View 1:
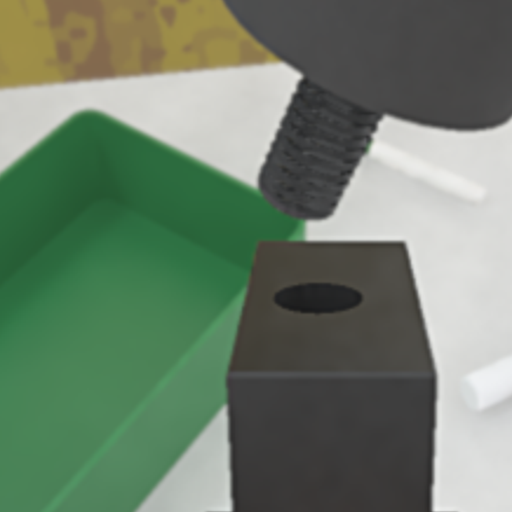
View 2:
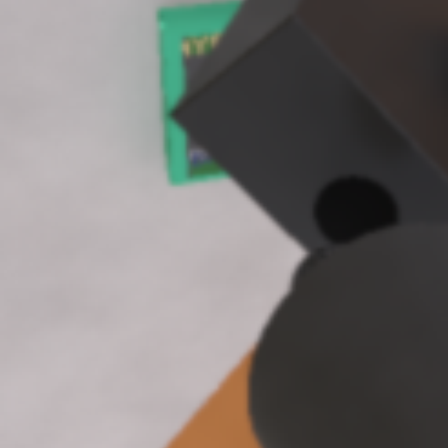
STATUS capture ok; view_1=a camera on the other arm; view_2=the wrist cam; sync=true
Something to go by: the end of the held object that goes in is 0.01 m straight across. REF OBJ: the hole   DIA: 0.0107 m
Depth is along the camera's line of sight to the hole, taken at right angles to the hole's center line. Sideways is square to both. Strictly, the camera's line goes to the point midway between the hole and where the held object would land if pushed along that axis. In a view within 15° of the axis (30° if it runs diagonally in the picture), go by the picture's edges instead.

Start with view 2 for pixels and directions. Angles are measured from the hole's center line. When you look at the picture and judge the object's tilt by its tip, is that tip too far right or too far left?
The tip is too far left.
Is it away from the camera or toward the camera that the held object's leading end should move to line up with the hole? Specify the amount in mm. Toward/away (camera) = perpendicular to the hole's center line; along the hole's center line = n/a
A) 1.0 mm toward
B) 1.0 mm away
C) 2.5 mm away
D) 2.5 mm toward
D
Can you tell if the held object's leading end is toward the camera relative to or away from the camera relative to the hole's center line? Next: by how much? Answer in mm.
Away, 2.5 mm
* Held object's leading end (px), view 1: [295, 195]
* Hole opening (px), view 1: [318, 297]
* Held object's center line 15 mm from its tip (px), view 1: [347, 84]
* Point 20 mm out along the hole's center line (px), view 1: [317, 130]
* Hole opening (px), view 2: [356, 214]
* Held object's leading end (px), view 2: [329, 279]
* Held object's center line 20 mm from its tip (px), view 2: [394, 359]
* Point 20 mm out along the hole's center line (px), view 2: [330, 294]
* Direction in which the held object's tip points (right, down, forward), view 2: [-0.50, -0.40, 0.77]
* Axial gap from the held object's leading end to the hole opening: 12.7 mm
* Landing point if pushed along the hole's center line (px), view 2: [345, 229]
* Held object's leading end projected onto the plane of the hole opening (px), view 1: [297, 299]
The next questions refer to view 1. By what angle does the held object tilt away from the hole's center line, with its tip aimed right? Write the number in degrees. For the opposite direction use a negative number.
-22
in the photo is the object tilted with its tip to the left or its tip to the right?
left
